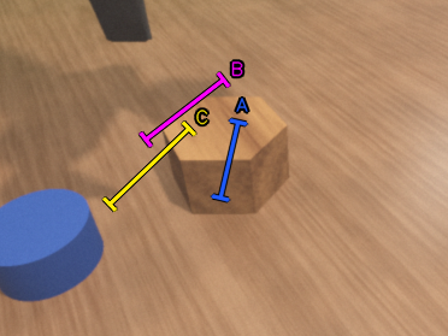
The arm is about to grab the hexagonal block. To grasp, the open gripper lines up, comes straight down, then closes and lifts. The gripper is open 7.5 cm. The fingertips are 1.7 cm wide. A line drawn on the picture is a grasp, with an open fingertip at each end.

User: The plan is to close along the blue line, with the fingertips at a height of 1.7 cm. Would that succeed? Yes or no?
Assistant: Yes
